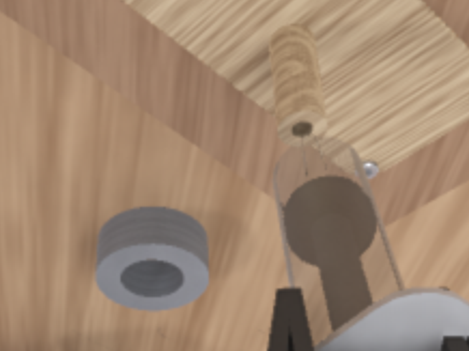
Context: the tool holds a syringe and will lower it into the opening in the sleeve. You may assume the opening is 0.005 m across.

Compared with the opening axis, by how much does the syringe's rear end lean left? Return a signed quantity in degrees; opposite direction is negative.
-3

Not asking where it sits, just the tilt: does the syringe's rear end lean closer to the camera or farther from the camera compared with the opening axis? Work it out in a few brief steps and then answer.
If it were straight, the syringe would be seen about 46° from end-on
It's seen about 27° from end-on
Its rear end leans 46 - 27 = 19° closer to the camera, so its tip points farther from the camera
Answer: Closer

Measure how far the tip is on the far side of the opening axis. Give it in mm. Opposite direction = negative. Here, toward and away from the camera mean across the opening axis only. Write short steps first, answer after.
Tip at (308, 140), opening at (302, 129)
Gap along the axis ≈ 4.9 mm
Pushed straight in, it lands at (306, 124)
Its miss has a component of 3.9 px closer to the camera
Scale that way ≈ 3.13 px/mm
Offset = 3.9 / 3.13 = 1.2 mm
Answer: -1.2
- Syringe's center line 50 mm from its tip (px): (339, 264)
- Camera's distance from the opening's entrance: 20.9 cm
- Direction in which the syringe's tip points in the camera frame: [0.03, -0.59, 0.80]
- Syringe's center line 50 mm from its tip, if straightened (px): (332, 326)
